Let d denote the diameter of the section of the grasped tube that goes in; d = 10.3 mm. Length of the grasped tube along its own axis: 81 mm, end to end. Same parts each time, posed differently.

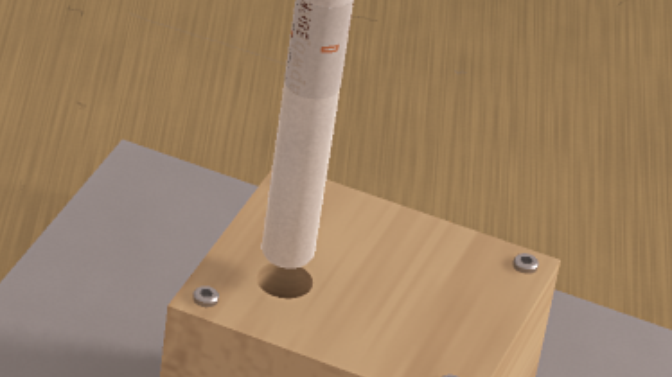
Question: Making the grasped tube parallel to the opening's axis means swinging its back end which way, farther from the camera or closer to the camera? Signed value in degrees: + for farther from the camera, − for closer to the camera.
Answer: 0
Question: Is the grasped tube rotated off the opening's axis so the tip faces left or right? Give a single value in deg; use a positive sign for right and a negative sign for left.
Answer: 0
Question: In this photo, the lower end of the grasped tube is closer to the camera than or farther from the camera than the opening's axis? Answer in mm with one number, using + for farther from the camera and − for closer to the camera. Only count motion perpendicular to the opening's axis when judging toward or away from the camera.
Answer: -0.4
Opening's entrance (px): (284, 280)
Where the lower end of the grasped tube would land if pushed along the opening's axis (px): (283, 281)
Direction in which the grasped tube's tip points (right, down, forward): [-0.09, 0.79, 0.60]

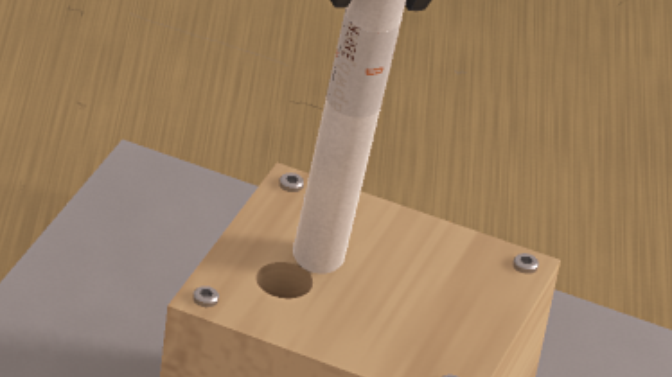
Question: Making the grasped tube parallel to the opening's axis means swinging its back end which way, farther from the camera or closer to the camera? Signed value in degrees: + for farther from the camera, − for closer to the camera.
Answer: 3
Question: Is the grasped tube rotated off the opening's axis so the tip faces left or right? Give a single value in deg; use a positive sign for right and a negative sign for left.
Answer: -3
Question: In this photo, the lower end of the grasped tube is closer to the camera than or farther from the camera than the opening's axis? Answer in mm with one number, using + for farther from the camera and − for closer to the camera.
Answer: 7.9
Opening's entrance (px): (284, 280)
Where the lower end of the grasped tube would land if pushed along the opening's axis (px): (317, 259)
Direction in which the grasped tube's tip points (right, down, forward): [-0.13, 0.75, 0.65]

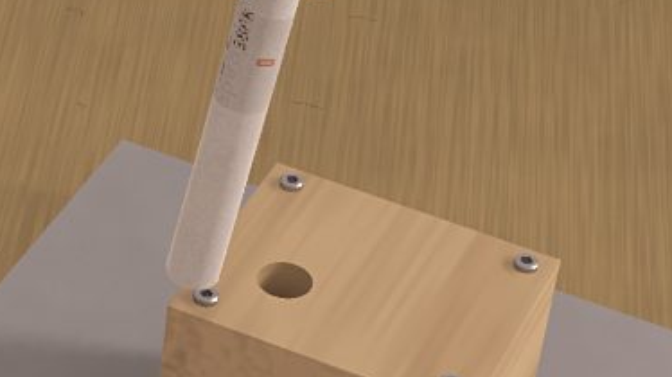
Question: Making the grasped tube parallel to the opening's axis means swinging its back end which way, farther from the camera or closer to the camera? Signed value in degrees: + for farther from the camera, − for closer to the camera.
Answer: -5
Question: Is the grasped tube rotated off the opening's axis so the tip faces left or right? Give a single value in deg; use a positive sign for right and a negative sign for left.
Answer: -8
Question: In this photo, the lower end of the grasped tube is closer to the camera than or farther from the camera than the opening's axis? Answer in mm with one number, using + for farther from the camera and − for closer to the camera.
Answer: -11.6
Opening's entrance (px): (284, 280)
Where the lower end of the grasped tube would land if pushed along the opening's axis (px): (187, 306)
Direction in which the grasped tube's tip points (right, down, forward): [-0.22, 0.82, 0.53]

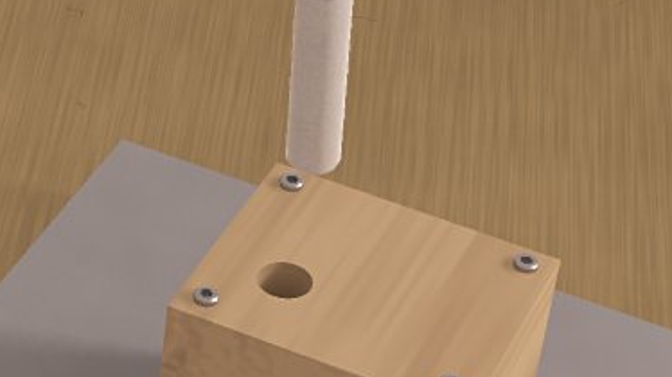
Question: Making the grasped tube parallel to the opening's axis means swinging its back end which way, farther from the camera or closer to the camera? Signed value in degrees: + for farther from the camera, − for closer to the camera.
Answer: 2
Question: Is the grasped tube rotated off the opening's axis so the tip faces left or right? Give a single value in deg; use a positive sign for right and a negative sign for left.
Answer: 3
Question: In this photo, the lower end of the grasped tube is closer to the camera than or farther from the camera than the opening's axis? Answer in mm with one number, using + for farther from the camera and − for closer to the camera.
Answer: 0.4
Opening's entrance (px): (284, 280)
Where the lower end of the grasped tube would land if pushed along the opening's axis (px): (295, 280)
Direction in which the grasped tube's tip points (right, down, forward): [-0.02, 0.78, 0.63]

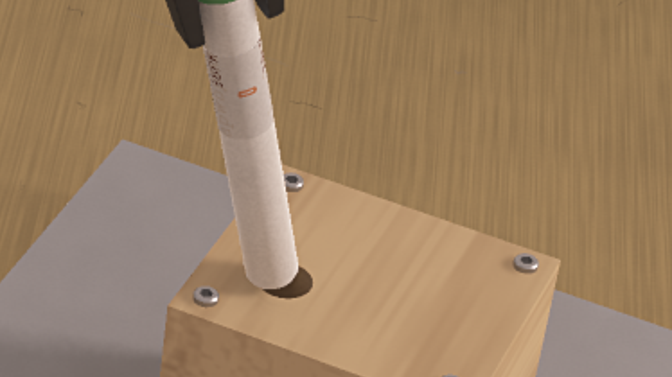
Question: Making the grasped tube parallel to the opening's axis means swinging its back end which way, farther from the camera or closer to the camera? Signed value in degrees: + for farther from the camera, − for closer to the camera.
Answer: 8
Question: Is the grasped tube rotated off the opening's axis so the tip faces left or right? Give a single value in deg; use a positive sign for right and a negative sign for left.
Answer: 12
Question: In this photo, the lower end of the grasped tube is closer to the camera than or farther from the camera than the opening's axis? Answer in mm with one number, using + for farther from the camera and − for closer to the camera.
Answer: -1.0
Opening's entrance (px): (284, 280)
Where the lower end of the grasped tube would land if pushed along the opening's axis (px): (271, 281)
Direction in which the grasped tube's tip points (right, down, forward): [0.15, 0.72, 0.68]
